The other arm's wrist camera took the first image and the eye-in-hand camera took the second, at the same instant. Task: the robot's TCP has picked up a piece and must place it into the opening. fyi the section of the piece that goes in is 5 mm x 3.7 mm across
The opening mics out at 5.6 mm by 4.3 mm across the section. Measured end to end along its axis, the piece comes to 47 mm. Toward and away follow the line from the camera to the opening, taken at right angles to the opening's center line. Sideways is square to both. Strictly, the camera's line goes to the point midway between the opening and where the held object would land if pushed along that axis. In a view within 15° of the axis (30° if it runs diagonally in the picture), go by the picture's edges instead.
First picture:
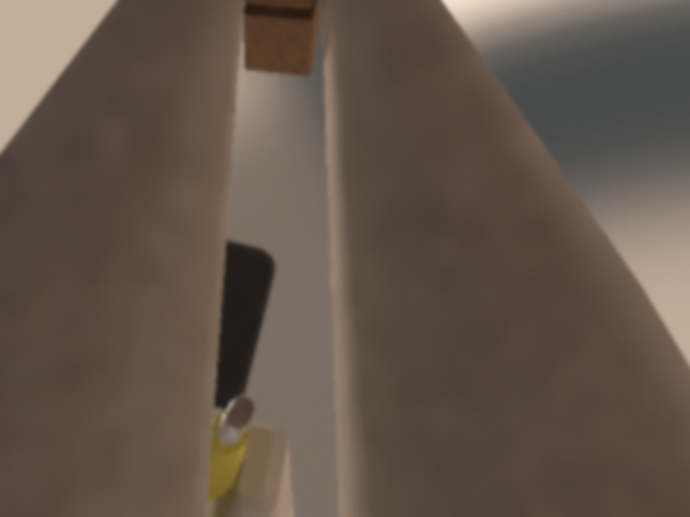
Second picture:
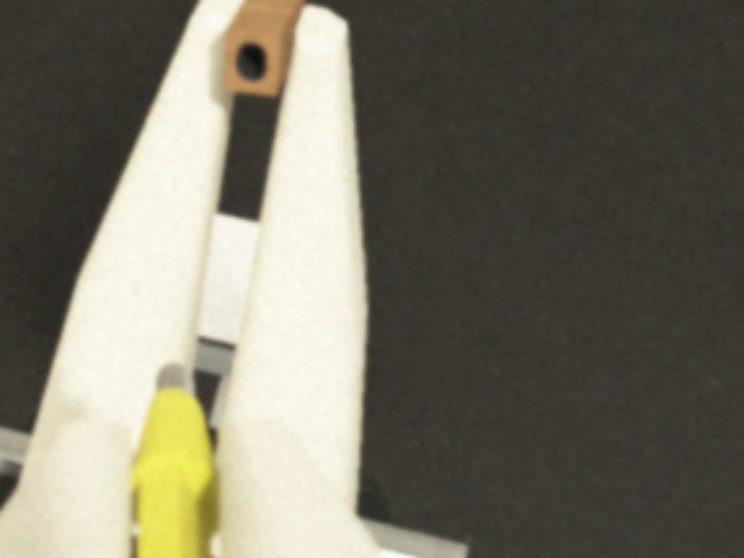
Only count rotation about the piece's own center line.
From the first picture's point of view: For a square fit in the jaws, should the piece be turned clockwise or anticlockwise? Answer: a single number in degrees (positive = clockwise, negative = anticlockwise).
-22

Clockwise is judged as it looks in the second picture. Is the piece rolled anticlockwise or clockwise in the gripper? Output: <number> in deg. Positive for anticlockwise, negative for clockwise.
22

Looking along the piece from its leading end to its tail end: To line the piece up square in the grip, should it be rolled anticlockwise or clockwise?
anticlockwise

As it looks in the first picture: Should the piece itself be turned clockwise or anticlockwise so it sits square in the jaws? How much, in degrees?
22° anticlockwise
